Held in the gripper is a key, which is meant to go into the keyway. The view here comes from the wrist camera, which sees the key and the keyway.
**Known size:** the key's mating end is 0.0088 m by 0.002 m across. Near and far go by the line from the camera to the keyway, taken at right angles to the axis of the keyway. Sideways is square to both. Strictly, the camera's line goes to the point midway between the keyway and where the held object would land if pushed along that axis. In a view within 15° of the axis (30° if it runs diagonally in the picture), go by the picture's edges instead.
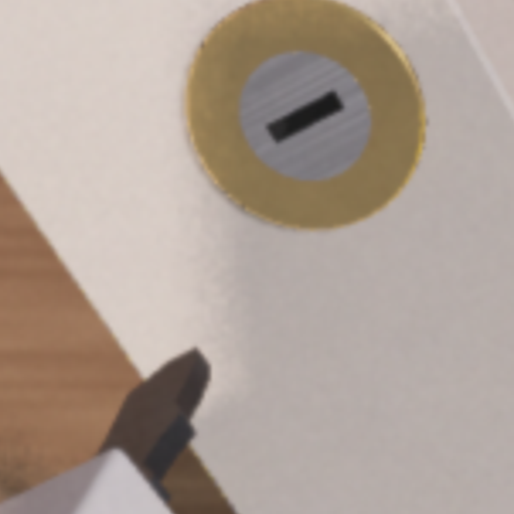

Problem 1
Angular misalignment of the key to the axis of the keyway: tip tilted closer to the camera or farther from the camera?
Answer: Closer
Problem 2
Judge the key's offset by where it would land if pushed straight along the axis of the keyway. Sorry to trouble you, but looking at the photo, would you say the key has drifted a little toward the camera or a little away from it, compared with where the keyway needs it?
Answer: toward
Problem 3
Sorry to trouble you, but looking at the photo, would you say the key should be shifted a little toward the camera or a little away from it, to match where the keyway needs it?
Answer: away
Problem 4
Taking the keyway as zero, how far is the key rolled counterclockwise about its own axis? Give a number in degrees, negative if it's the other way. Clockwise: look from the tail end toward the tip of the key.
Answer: 1
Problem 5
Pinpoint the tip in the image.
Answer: (190, 362)
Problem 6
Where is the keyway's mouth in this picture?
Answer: (305, 117)
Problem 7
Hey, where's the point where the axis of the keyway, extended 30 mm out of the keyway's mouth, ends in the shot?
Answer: (254, 199)
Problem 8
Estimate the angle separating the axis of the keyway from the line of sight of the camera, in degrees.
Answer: 19
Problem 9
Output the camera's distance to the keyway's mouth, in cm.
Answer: 23.7 cm
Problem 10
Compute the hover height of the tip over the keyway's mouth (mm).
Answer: 79
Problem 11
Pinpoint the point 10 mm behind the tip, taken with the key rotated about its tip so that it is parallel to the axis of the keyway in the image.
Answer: (160, 414)
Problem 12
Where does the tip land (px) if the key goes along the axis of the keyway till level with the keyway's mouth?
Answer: (343, 96)
